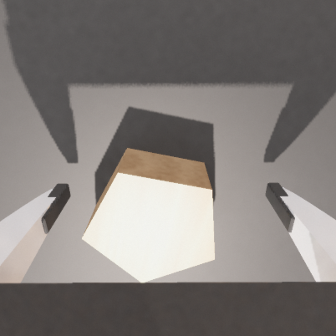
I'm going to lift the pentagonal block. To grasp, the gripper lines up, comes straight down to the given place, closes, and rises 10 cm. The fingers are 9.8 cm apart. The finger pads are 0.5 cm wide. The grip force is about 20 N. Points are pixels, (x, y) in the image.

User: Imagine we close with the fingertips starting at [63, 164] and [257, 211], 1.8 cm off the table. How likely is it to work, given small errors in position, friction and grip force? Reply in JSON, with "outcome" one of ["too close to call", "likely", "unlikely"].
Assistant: {"outcome": "likely"}
